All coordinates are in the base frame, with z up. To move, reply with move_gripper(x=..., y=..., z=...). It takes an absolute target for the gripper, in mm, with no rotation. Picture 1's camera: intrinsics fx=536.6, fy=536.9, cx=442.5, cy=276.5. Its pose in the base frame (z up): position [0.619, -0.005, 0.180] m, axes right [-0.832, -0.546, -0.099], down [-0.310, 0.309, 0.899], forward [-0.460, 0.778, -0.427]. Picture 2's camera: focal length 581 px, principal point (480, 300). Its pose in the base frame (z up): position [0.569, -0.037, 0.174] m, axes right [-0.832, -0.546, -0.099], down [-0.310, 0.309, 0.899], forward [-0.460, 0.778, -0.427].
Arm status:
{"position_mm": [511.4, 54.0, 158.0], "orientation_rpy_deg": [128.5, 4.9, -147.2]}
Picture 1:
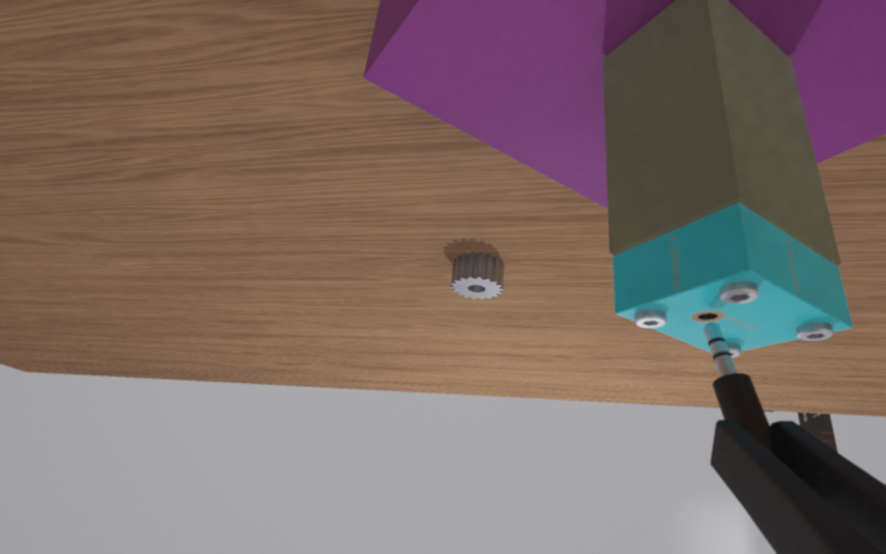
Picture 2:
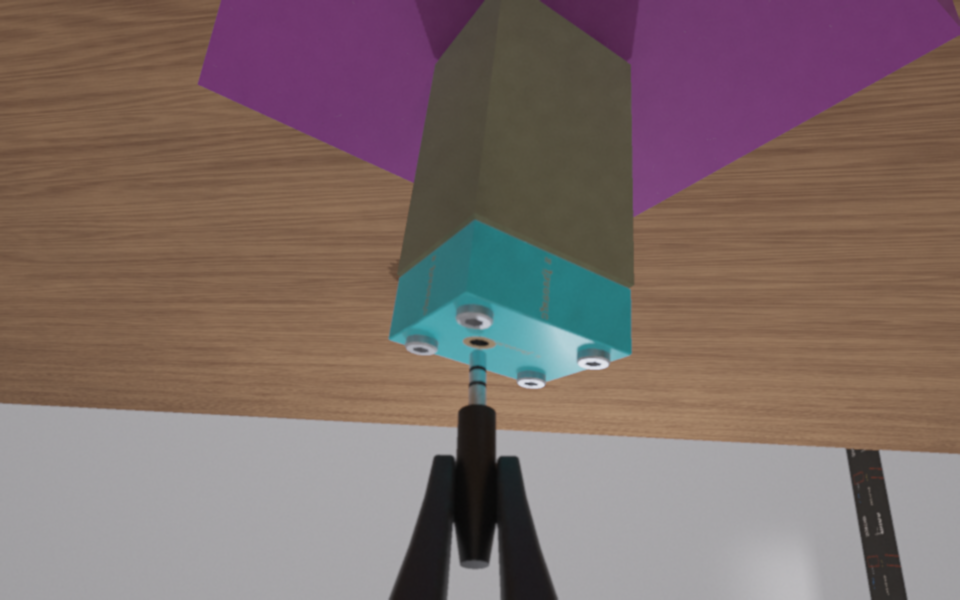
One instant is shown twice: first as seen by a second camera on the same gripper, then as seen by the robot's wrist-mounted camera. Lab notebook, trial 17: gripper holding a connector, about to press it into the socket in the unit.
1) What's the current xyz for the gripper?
[511.4, 54.0, 158.0]

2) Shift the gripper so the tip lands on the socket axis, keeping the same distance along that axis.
move_gripper(x=511.0, y=54.6, z=158.0)
